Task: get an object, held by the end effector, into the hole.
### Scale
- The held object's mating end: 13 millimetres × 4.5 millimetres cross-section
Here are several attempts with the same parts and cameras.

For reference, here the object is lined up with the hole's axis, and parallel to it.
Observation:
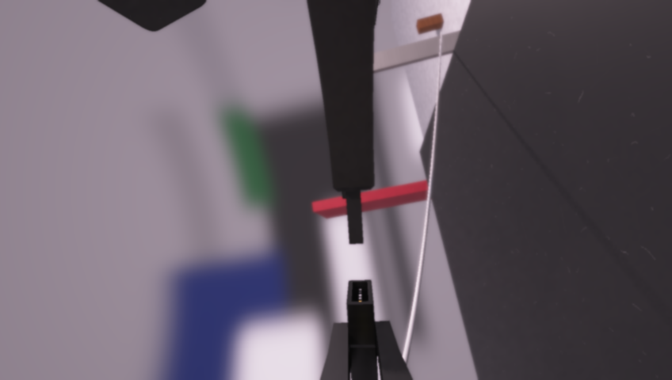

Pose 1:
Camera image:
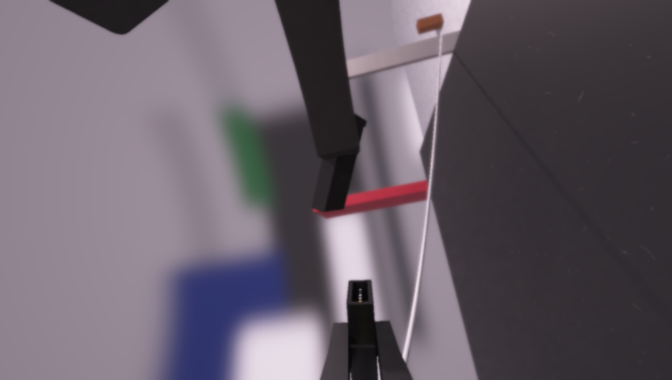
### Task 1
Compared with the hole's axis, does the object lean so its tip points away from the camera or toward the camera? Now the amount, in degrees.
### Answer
Away, 2 degrees
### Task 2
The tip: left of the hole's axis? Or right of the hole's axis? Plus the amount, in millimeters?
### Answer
Left, 8.3 mm
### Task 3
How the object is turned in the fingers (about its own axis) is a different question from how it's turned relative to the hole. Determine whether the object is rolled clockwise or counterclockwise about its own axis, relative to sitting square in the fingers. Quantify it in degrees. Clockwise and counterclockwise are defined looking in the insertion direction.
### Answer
Clockwise, 23 degrees

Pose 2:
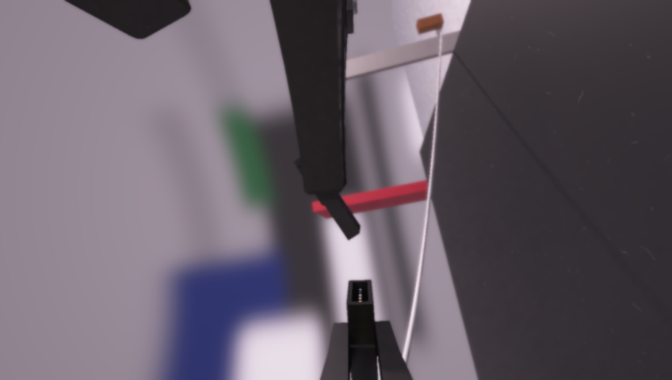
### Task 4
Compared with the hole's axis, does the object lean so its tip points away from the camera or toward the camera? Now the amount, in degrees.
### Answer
Toward, 6 degrees
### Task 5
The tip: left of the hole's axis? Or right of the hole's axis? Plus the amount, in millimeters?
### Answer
Left, 0.3 mm
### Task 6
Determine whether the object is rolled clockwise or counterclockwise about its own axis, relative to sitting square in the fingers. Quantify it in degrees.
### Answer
Counterclockwise, 1 degree

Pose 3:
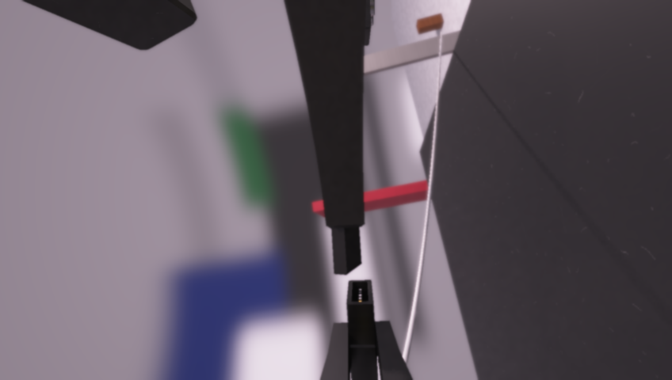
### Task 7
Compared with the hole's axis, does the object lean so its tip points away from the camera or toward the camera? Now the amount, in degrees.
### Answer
Toward, 6 degrees
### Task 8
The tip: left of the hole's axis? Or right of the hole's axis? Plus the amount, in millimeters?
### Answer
Left, 3.2 mm
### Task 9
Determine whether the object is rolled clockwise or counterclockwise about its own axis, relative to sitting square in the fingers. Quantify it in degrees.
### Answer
Clockwise, 21 degrees

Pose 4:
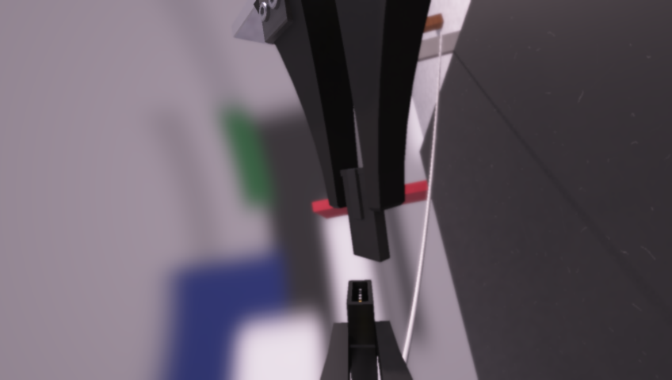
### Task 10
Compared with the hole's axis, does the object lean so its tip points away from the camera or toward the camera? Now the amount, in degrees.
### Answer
Toward, 1 degree
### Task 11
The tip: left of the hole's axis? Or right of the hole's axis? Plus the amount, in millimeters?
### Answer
Right, 4.3 mm
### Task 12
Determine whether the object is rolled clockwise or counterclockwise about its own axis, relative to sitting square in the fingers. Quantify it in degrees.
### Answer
Clockwise, 3 degrees

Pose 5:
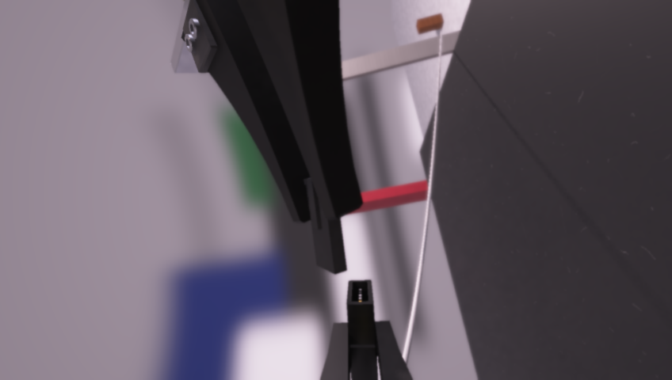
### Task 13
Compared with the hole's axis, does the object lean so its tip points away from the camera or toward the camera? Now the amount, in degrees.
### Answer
Toward, 4 degrees
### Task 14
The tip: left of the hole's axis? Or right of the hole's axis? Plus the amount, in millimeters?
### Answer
Left, 8.8 mm
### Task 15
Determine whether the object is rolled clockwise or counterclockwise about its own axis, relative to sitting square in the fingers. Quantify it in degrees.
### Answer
Clockwise, 10 degrees

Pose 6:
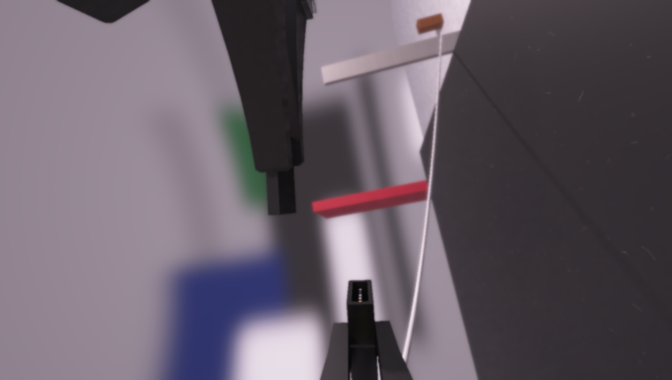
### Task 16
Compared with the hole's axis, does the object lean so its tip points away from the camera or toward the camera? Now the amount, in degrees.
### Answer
Toward, 9 degrees
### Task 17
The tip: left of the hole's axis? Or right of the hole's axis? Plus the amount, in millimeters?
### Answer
Left, 24.4 mm
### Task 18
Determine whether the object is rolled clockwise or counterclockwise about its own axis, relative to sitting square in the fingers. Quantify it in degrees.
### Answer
Clockwise, 11 degrees

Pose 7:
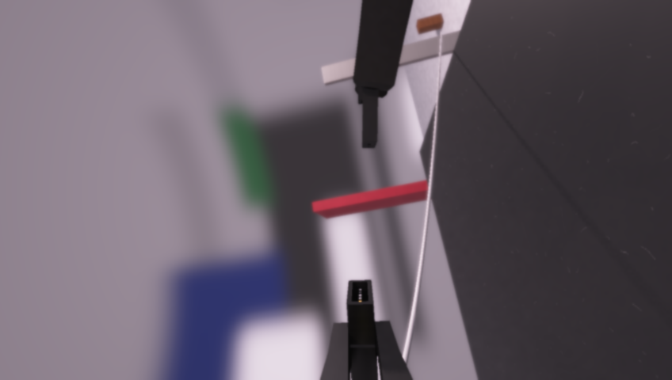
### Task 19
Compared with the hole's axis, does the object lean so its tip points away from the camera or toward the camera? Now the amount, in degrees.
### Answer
Toward, 5 degrees
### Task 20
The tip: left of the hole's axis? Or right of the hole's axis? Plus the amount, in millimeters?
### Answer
Right, 5.7 mm
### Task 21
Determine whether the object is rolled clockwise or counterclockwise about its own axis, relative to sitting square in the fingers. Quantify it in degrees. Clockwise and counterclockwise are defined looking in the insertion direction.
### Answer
0 degrees
